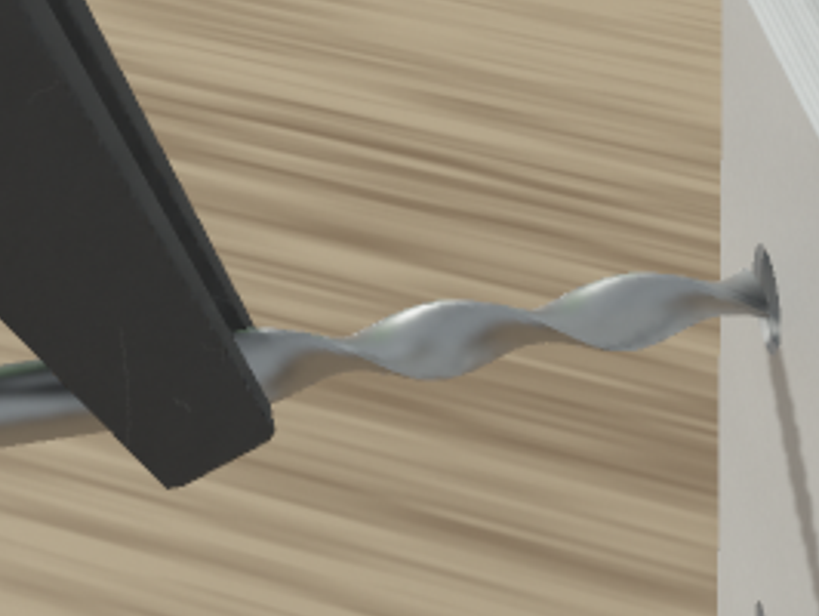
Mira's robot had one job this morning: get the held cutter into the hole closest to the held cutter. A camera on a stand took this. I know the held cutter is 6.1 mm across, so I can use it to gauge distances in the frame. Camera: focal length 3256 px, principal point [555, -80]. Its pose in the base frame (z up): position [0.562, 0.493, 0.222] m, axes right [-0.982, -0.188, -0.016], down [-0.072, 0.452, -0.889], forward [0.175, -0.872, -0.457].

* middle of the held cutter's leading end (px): [756, 293]
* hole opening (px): [766, 299]
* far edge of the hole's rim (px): [756, 300]
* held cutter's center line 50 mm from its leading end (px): [135, 386]
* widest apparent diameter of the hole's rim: 99 px
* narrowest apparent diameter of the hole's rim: 21 px
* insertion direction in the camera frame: [0.98, -0.10, 0.16]
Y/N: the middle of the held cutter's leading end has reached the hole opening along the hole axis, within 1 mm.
yes
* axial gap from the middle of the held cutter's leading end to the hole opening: 0.5 mm
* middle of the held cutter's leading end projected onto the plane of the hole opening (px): [762, 292]
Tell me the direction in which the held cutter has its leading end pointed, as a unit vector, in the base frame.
[-0.88, -0.48, -0.05]
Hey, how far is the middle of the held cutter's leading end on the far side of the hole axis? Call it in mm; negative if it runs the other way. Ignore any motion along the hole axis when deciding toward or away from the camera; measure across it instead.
+1.4
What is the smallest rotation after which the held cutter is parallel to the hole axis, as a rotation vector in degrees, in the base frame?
[-1, 3, -7]
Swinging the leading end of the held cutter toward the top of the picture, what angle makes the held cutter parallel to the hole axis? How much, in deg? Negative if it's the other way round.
-1.4
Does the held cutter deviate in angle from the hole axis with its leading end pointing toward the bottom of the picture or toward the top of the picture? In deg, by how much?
up, 1.4°
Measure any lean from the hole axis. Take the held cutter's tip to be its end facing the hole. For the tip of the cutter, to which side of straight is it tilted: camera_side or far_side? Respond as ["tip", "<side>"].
["tip", "far_side"]
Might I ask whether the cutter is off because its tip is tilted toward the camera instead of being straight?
No
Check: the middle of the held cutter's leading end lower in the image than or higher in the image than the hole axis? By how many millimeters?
higher, 0.6 mm
